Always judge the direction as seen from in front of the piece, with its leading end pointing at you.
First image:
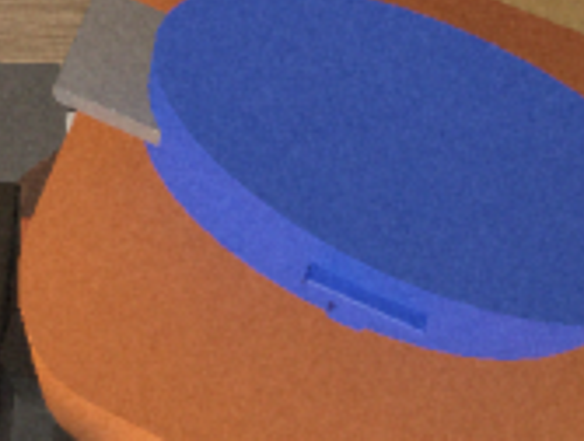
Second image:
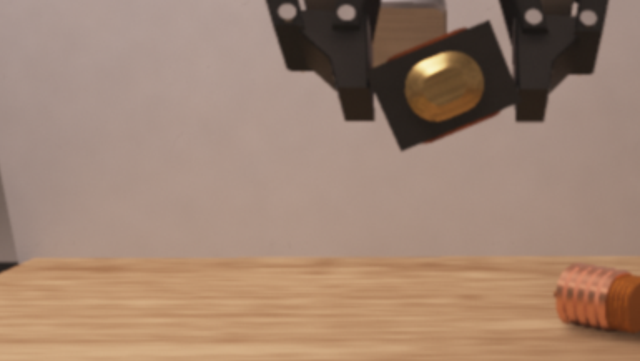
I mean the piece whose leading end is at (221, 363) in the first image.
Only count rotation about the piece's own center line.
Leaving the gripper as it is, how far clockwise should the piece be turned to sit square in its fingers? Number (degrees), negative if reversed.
22
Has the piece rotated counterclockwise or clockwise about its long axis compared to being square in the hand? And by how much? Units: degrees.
22 degrees counterclockwise
